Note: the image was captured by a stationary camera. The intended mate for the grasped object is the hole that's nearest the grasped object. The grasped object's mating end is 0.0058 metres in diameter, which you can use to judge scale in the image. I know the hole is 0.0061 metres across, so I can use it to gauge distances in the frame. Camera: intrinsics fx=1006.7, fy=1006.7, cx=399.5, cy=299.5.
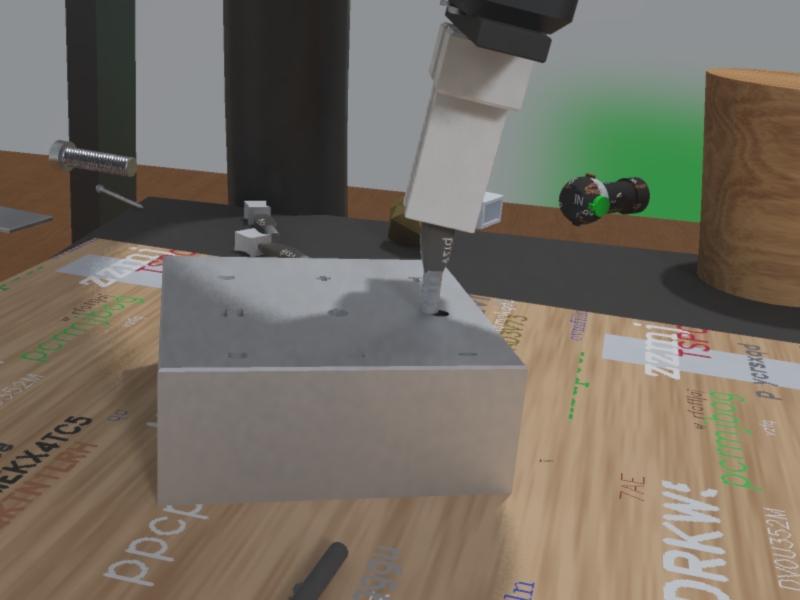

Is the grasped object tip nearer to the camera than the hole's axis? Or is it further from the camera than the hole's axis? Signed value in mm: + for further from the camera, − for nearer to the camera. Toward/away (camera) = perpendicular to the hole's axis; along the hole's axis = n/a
0
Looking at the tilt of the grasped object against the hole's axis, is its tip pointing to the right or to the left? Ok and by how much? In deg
left, 1.1°
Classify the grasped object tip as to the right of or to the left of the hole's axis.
left
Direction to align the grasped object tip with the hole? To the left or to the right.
right
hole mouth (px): [439, 313]
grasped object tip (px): [428, 310]
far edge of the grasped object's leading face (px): [429, 307]
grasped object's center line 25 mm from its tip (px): [437, 232]
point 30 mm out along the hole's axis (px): [448, 218]
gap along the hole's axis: 1 mm
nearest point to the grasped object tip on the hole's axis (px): [439, 311]
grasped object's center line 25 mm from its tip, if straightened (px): [436, 232]
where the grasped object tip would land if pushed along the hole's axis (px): [428, 312]
